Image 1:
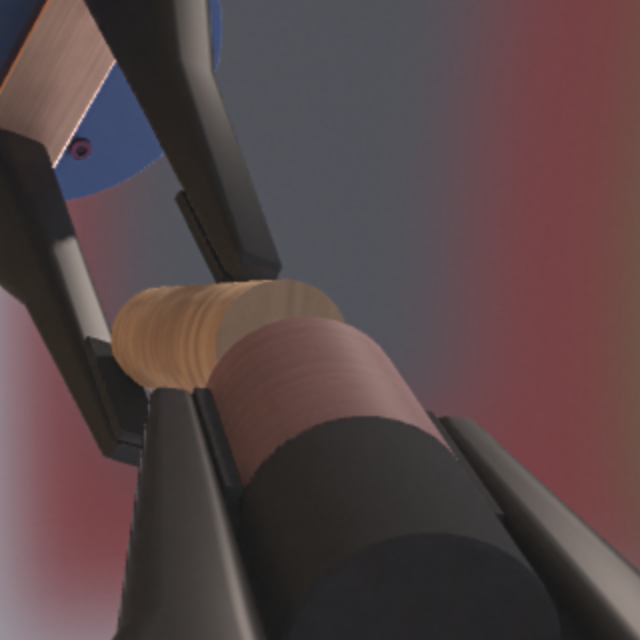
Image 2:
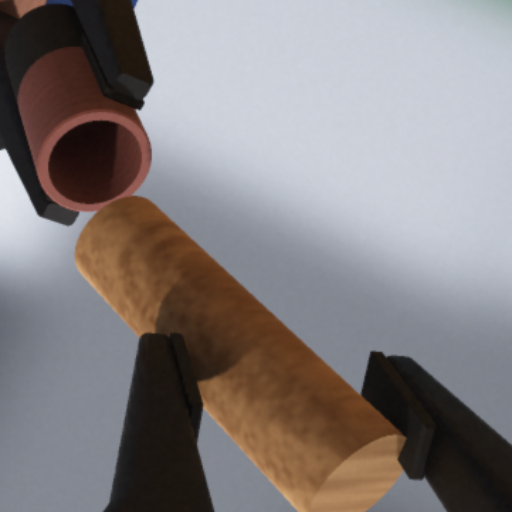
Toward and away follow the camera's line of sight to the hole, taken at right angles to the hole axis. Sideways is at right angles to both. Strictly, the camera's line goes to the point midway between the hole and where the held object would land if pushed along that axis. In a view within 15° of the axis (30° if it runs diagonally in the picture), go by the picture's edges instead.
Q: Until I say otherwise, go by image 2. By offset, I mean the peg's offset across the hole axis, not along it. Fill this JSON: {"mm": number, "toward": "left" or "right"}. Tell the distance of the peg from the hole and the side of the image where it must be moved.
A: {"mm": 1.0, "toward": "right"}

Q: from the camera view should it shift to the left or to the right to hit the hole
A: to the right

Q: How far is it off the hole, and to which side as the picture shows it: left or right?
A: 1.0 mm to the left

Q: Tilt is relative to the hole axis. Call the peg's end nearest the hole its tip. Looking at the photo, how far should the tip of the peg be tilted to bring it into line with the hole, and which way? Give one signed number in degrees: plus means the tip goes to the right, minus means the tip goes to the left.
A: 18°

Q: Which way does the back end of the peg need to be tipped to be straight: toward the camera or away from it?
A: The back end needs to be tipped toward the camera.

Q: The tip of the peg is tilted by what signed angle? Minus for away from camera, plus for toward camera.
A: +10°

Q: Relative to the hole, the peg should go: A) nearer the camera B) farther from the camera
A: A

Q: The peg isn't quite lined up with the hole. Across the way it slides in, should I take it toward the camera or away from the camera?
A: toward
